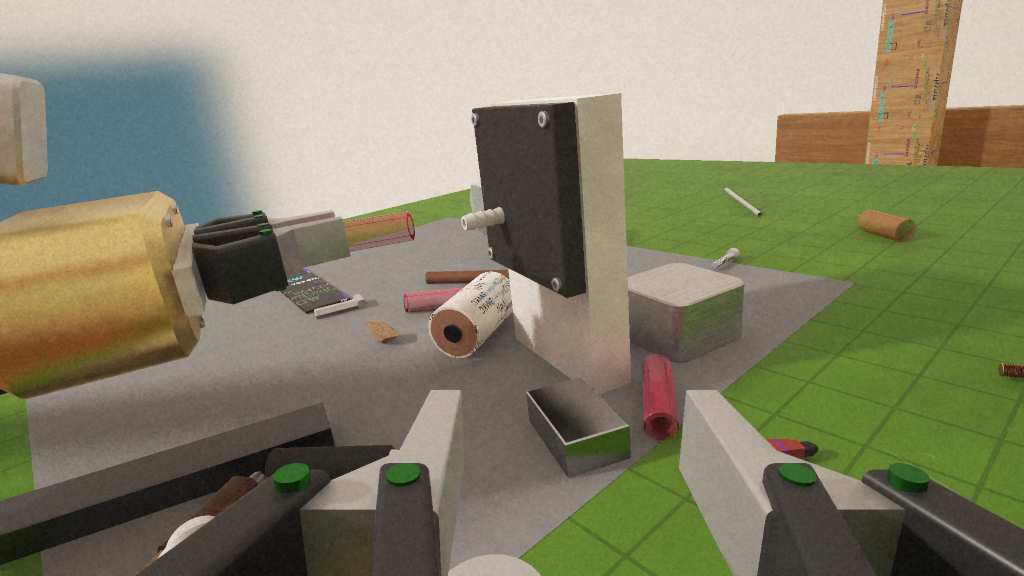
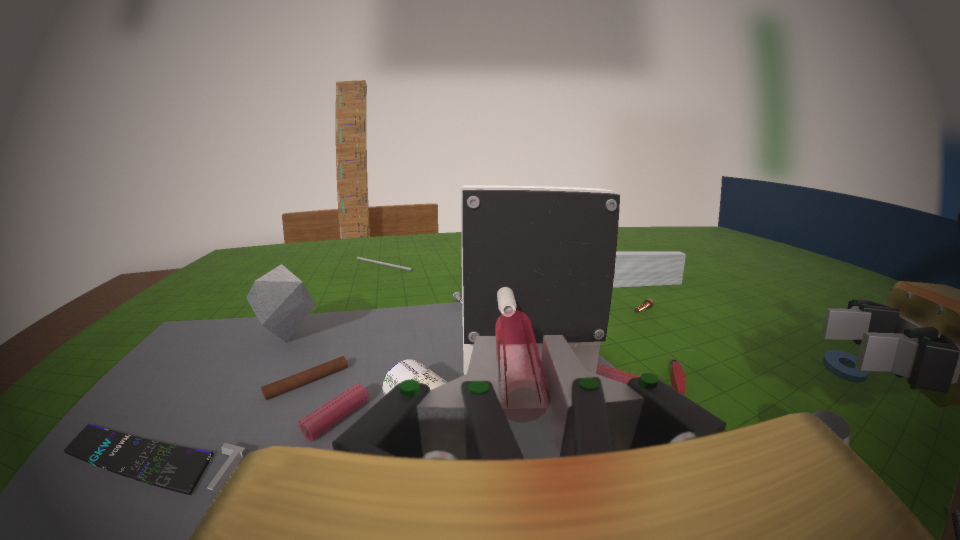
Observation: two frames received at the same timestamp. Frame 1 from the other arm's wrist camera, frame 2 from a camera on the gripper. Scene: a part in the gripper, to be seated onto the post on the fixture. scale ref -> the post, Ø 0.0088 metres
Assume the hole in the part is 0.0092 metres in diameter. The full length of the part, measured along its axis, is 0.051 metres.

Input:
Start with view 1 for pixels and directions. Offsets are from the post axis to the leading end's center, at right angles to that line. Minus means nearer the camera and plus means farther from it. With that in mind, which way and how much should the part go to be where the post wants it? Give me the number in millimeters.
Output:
+0.9 mm
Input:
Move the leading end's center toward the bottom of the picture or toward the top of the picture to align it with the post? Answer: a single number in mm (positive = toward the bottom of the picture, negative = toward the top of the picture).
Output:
+4.1
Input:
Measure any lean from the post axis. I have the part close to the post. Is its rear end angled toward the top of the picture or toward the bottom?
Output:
Top
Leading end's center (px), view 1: (410, 225)
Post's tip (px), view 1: (464, 223)
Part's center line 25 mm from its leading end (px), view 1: (358, 234)
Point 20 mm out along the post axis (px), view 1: (426, 231)
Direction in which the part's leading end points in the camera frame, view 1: [0.90, -0.21, 0.38]
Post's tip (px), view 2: (508, 310)
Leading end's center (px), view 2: (513, 326)
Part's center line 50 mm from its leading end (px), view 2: (523, 399)
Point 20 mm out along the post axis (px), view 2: (511, 328)
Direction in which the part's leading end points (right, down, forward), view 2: [0.03, -0.24, 0.97]
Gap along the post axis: 27.5 mm
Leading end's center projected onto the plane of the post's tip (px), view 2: (508, 301)
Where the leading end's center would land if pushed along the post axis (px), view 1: (462, 215)
